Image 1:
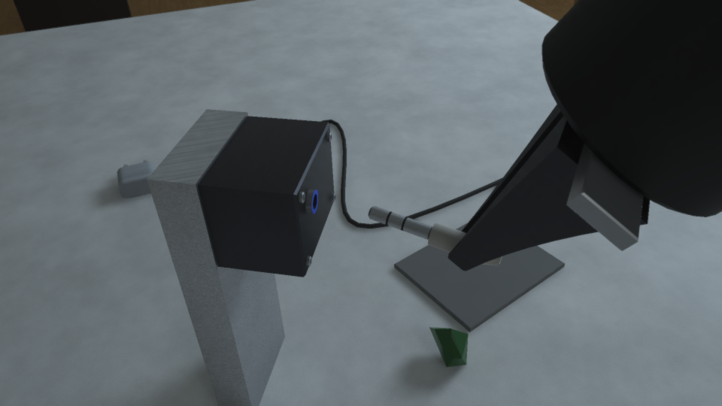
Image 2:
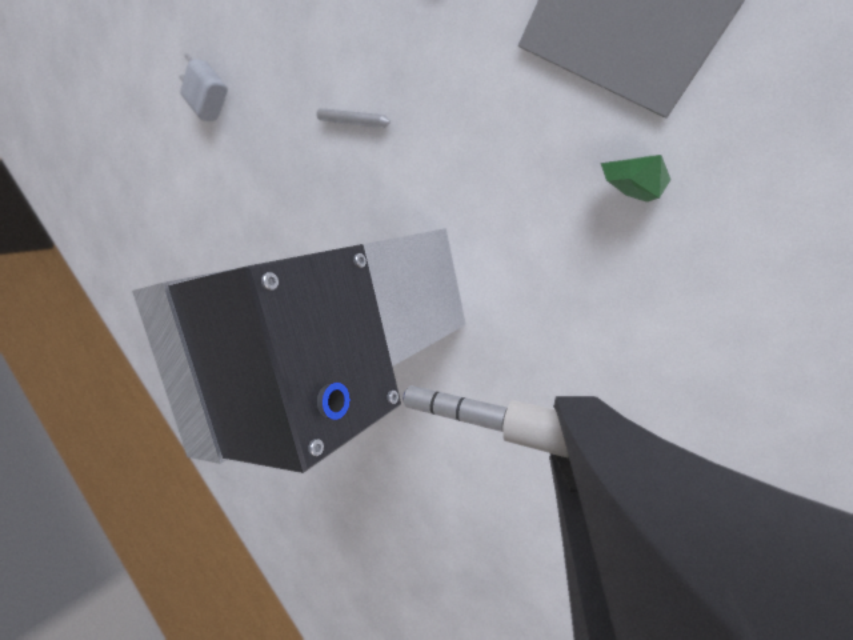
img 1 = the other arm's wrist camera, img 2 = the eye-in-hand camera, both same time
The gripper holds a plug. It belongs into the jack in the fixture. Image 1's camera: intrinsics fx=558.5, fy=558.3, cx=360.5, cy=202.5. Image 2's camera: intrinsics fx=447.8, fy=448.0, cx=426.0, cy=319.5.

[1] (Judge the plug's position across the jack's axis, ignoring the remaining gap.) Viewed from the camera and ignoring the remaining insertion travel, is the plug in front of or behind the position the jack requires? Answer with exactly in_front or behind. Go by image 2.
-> behind
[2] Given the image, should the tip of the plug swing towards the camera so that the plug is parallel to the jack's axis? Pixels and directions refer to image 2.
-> no
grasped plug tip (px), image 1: (370, 211)
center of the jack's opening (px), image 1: (314, 201)
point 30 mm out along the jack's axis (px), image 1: (379, 208)
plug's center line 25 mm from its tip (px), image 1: (421, 229)
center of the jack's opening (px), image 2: (336, 400)
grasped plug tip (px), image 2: (406, 395)
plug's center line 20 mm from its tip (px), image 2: (472, 411)
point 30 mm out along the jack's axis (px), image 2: (413, 403)
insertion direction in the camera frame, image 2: [-0.81, 0.08, 0.58]
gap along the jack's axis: 25.6 mm
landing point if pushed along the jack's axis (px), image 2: (343, 394)
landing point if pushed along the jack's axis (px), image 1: (315, 206)
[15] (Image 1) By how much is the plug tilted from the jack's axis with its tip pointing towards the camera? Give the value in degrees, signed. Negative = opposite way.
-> -7.7
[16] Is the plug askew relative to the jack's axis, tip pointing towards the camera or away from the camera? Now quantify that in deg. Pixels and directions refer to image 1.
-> 7.7° away
